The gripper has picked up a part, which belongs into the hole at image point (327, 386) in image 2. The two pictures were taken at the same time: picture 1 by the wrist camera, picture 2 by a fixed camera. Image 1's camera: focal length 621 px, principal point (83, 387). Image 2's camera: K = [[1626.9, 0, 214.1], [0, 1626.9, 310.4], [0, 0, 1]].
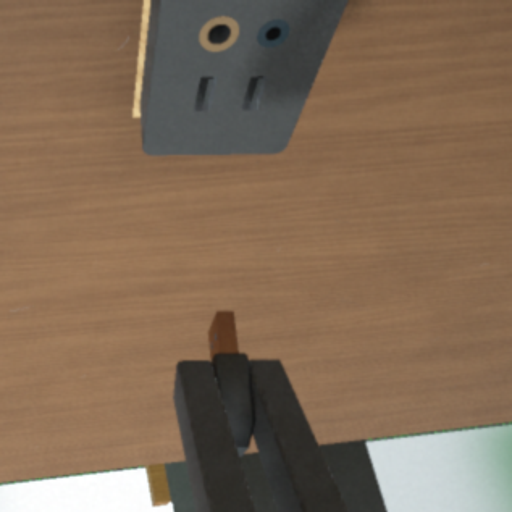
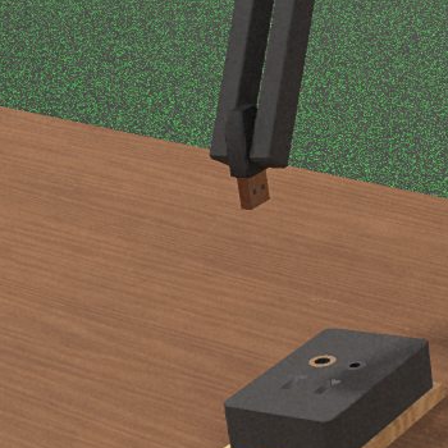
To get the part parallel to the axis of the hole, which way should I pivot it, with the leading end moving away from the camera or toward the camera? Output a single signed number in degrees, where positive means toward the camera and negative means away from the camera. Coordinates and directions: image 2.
0

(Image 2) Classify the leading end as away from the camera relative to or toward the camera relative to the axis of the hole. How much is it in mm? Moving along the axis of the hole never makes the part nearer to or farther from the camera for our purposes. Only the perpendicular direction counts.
away, 4 mm

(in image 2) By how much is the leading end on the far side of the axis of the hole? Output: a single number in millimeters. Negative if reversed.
4

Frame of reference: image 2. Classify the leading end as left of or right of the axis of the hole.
left

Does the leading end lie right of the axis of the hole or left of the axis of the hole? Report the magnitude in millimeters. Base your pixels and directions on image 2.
left, 16 mm
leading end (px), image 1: (220, 321)
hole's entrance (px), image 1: (254, 94)
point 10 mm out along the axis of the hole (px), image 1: (258, 120)
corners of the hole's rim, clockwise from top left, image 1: (250, 76), (268, 76), (257, 110), (240, 110)
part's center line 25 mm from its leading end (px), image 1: (230, 412)
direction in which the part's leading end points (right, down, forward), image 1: [-0.02, -0.93, 0.37]
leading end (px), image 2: (255, 204)
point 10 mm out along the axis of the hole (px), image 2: (323, 361)
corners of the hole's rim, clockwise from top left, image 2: (312, 392), (330, 379), (341, 380), (323, 394)
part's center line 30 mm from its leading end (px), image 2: (243, 122)
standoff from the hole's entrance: 71 mm
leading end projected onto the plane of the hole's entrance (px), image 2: (282, 388)
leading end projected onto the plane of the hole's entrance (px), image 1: (197, 111)
